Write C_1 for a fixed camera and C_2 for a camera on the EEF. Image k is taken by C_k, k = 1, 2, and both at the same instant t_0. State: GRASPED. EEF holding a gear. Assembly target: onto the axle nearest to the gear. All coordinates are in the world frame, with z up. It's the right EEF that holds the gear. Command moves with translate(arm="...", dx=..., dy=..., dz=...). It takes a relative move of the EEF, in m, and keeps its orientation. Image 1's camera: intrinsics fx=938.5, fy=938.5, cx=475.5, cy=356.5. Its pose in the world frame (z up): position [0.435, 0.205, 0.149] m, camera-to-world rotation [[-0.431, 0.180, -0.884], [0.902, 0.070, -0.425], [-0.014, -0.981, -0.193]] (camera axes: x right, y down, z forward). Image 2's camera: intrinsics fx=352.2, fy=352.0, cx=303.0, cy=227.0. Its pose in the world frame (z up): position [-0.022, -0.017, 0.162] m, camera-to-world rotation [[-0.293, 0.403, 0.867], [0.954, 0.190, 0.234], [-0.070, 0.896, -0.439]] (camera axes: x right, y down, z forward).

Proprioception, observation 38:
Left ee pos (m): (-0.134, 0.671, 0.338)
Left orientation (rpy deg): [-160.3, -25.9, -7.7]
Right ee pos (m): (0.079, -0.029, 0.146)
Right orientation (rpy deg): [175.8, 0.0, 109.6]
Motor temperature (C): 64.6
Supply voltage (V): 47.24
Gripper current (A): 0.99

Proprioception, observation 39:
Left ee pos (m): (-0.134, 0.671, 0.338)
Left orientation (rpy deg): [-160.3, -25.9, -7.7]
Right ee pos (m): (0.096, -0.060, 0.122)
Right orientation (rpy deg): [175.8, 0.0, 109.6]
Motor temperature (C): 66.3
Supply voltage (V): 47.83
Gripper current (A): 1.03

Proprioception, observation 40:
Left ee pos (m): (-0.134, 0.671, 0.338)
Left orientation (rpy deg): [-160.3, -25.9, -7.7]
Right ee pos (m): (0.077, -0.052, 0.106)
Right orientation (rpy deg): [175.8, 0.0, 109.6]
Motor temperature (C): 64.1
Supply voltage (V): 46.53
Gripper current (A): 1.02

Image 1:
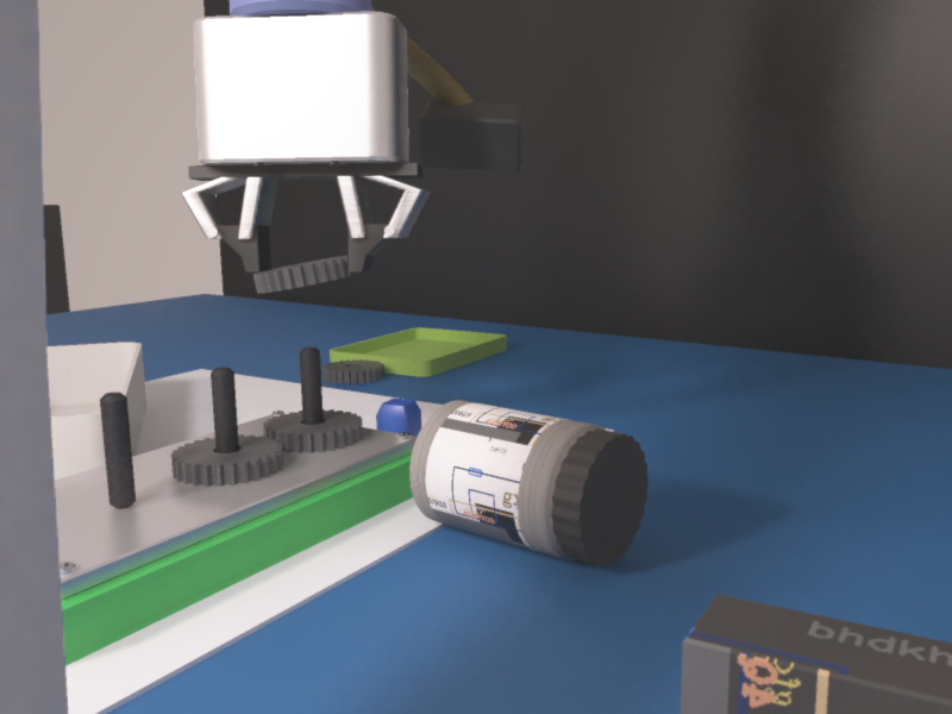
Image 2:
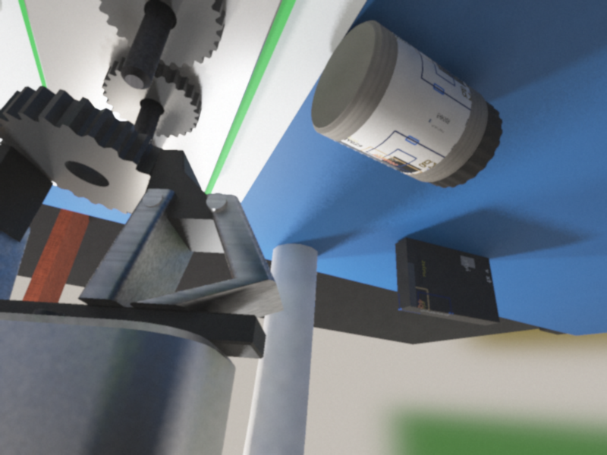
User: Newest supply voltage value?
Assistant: 46.53 V
